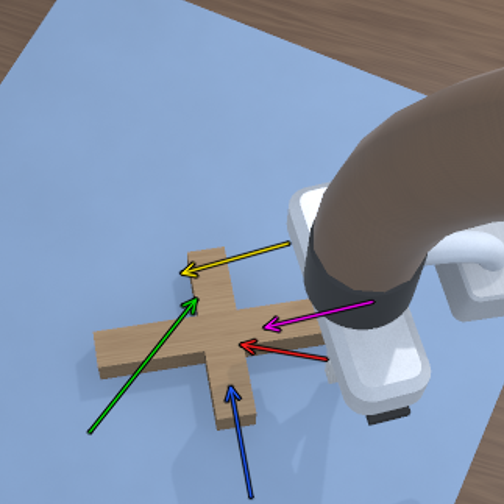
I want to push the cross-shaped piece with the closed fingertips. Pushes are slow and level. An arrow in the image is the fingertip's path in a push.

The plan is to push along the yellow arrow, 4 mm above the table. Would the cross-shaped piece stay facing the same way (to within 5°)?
No
